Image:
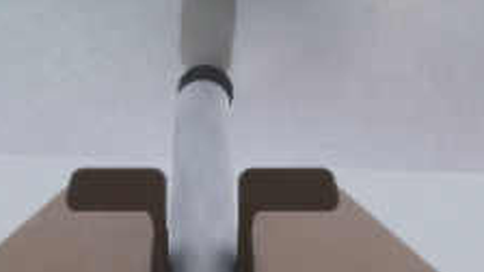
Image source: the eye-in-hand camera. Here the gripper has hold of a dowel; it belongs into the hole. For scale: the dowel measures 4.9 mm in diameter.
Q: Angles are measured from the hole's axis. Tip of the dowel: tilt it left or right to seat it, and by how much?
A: Right by 6°
